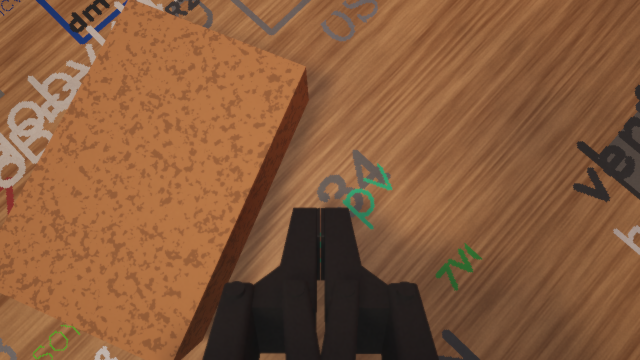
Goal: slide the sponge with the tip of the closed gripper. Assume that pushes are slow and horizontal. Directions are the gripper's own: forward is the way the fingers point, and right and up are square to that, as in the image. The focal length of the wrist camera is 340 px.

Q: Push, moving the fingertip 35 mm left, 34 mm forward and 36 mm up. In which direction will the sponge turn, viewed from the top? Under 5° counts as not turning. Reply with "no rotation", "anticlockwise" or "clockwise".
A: anticlockwise

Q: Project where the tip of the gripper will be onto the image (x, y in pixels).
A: [228, 99]

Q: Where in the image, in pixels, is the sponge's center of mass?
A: [167, 175]
